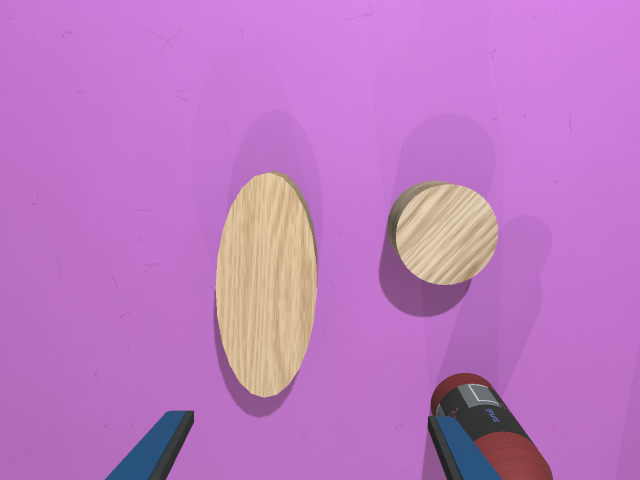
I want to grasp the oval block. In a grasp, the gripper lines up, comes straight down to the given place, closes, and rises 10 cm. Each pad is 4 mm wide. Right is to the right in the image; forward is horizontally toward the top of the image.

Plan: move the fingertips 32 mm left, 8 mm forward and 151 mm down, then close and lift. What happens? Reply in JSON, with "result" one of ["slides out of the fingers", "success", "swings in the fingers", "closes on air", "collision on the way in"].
{"result": "success"}
